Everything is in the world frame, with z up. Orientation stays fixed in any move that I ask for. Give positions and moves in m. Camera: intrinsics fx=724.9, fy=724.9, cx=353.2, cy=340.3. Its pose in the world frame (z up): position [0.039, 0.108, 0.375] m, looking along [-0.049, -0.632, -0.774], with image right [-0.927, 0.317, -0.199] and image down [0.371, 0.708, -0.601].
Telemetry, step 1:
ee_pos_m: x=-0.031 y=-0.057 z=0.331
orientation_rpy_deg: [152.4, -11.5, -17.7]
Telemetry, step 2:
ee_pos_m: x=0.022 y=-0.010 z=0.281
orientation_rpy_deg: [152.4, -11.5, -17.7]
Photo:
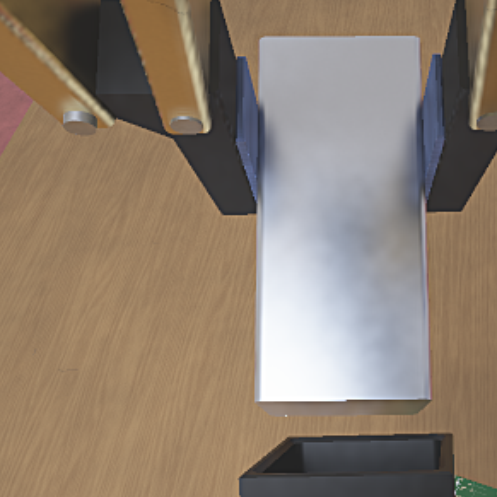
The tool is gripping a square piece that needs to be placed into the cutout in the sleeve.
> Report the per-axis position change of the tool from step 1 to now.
x=0.053 y=0.047 z=-0.050
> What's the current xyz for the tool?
x=0.022 y=-0.010 z=0.281
